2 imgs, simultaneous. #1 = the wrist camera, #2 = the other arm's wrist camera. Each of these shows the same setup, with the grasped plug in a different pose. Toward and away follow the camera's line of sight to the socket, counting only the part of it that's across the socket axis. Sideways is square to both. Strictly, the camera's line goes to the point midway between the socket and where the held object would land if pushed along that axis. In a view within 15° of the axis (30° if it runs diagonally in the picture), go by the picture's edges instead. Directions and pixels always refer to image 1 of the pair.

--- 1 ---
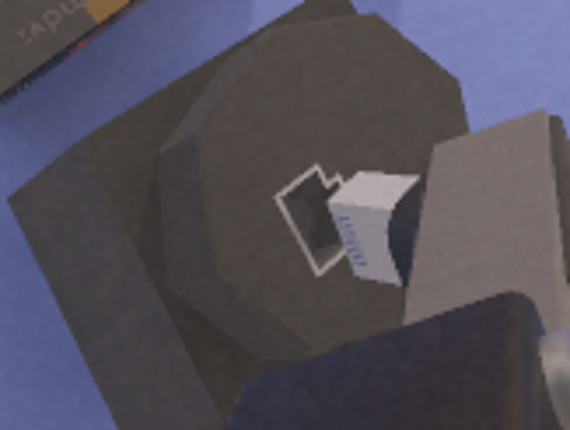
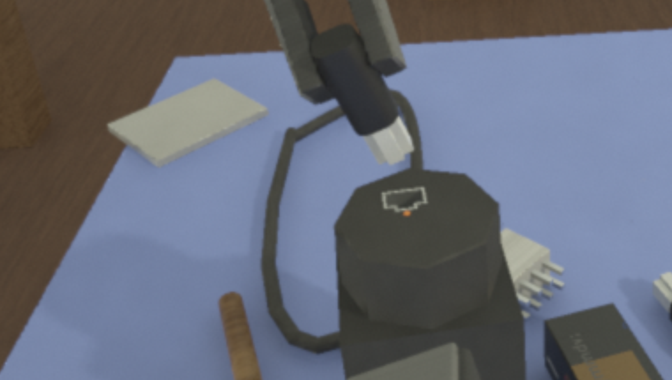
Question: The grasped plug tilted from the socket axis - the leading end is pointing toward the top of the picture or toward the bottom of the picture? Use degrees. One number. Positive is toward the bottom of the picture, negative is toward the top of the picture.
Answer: -13.8
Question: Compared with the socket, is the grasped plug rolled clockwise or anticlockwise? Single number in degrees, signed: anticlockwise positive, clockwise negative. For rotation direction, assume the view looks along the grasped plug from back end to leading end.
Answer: +1.5
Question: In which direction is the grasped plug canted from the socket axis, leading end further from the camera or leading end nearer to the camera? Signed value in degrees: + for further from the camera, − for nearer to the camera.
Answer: -14.3
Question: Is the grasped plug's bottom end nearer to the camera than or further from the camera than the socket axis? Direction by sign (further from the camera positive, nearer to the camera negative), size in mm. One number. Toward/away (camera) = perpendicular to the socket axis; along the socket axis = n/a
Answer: -1
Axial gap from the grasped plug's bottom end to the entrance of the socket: 17 mm

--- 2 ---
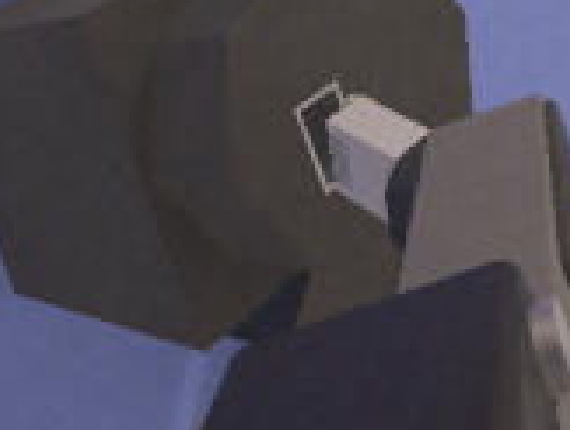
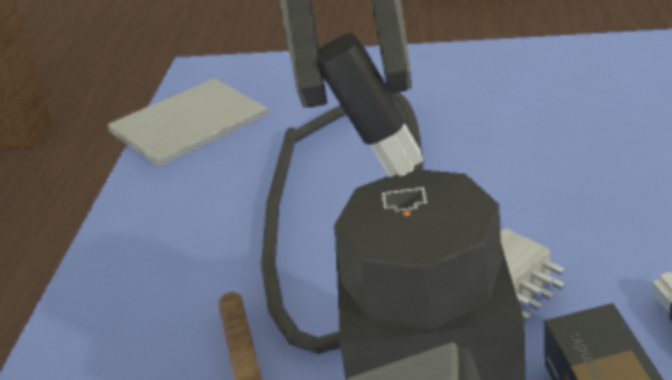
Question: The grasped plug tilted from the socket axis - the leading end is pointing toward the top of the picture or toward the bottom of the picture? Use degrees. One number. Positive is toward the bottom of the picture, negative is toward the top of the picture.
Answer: -19.3
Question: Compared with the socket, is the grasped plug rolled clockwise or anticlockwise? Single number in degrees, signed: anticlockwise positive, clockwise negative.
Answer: +1.2
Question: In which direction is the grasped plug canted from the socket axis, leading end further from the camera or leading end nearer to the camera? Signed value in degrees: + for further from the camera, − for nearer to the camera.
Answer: -10.2
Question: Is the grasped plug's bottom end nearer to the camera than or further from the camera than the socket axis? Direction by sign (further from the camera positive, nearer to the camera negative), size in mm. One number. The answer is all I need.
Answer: -4
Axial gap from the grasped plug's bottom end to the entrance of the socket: 10 mm

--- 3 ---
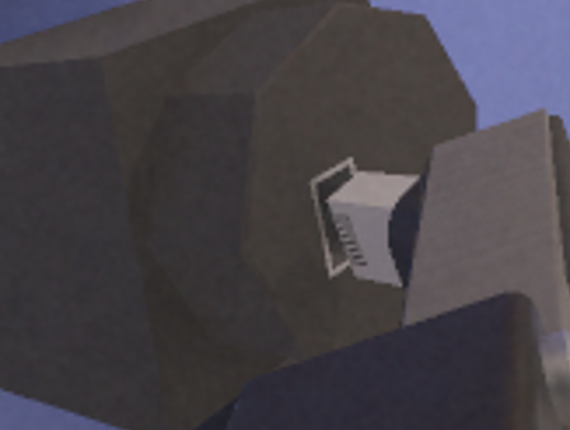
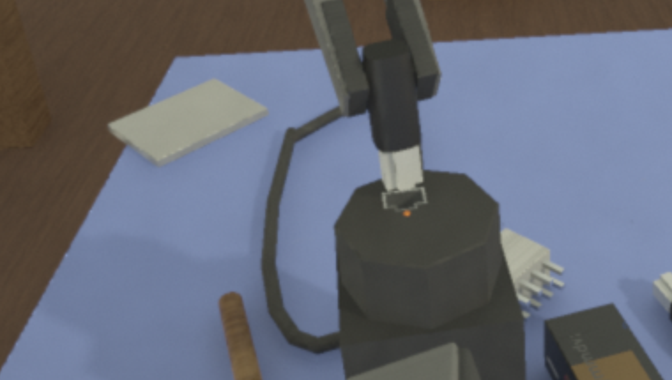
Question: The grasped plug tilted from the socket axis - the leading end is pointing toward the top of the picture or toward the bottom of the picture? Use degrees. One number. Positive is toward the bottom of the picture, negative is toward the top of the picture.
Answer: -2.4
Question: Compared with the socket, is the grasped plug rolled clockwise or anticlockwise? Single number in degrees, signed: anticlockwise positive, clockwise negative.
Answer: +10.5
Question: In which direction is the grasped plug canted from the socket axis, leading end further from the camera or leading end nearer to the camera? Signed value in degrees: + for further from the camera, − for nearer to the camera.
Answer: +1.7
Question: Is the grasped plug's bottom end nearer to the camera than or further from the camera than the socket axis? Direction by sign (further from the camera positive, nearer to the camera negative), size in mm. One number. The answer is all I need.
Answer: -2
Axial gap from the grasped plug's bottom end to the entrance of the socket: 5 mm
